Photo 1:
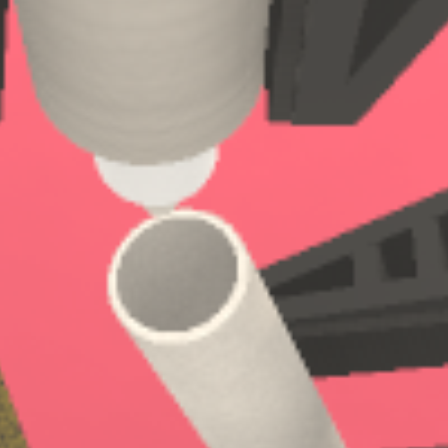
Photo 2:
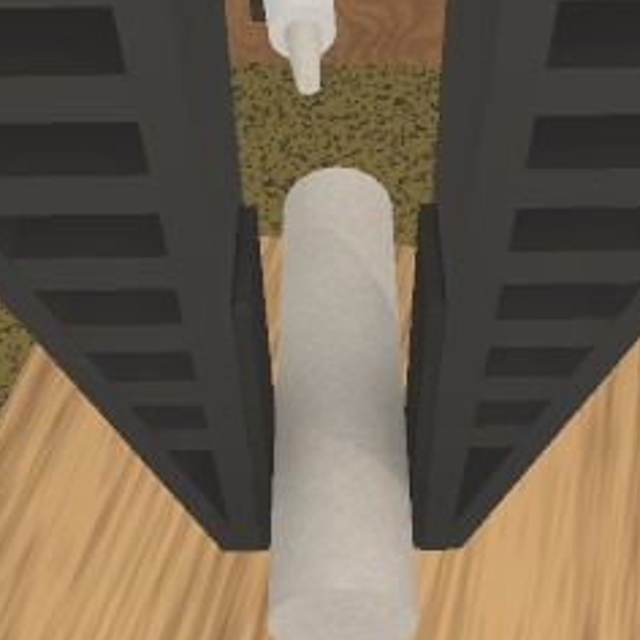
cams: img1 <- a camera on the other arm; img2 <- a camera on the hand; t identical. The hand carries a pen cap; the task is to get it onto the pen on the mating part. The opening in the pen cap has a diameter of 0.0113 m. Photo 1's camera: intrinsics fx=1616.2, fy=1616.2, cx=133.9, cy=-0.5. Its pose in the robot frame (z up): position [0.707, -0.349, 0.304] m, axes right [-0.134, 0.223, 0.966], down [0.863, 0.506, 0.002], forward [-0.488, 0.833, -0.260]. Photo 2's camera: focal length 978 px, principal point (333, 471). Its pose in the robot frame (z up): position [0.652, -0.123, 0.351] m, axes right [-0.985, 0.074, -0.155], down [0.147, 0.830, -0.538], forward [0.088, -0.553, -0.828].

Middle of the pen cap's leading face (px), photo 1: (176, 273)
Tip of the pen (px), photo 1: (159, 198)
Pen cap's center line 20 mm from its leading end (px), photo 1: (227, 358)
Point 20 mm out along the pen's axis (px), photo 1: (166, 286)
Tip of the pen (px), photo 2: (308, 85)
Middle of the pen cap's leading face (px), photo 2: (337, 211)
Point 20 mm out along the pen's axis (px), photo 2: (323, 209)
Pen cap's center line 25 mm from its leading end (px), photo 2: (339, 363)
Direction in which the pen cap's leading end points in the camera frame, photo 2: [-0.01, -0.80, 0.60]
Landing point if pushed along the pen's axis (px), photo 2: (321, 79)
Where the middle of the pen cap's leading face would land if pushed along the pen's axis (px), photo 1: (170, 179)
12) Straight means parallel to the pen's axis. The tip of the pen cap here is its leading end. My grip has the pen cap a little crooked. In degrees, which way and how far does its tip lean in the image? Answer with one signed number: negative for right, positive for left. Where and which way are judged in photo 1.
12.9°
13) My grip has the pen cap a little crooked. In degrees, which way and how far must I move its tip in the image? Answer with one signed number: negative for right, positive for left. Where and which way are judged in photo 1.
-12.9°
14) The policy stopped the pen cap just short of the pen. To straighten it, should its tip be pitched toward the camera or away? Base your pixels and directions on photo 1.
Its tip should be pitched toward the camera.
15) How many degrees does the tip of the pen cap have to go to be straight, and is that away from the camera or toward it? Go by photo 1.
6.2°, toward the camera
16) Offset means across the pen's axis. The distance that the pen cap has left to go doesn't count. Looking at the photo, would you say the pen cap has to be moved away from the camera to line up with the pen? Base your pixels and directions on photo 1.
No
